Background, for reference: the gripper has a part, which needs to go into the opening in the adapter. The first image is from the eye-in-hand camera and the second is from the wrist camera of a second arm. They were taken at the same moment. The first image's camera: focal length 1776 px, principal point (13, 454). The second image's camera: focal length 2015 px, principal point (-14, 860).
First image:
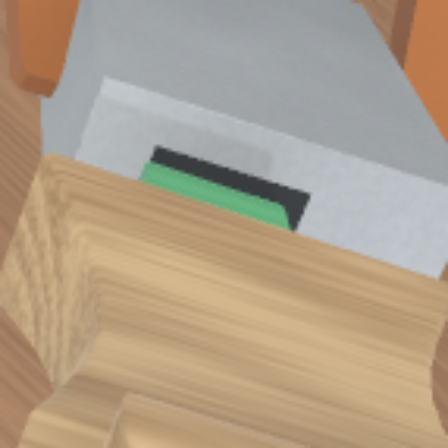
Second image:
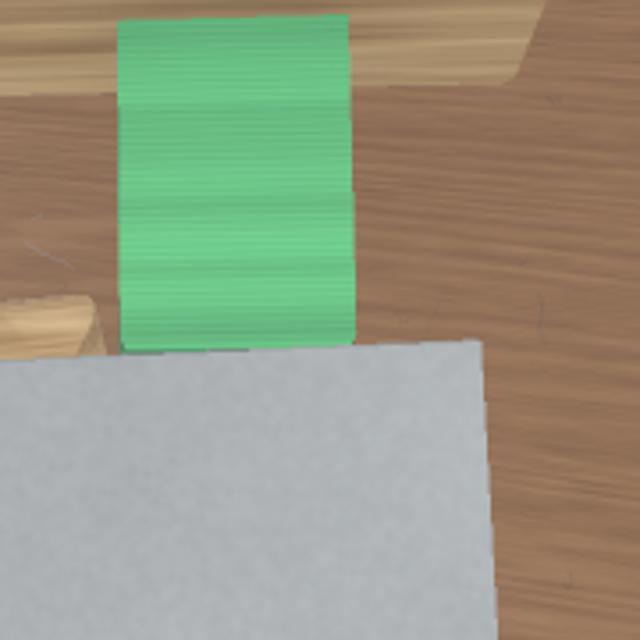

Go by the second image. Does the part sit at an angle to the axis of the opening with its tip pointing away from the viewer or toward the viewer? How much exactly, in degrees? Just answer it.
1° toward
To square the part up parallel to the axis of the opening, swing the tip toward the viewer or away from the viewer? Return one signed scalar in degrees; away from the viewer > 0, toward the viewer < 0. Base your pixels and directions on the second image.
1
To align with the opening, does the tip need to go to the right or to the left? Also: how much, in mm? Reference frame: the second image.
1.8 mm left
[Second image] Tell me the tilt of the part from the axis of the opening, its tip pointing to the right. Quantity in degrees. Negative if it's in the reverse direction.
-1
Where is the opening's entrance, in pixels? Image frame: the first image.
(224, 194)
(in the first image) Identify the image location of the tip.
(208, 197)
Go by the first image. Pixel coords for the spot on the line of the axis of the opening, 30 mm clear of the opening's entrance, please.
(264, 335)
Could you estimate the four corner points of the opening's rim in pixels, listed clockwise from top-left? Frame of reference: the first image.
(156, 145), (311, 194), (291, 241), (137, 194)
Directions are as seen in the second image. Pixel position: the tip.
(236, 358)
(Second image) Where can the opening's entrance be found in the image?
(207, 393)
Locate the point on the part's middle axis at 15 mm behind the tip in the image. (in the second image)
(232, 120)
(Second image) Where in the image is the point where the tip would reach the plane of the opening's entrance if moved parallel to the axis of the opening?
(237, 392)
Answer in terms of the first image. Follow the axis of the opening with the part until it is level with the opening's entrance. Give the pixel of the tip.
(206, 189)
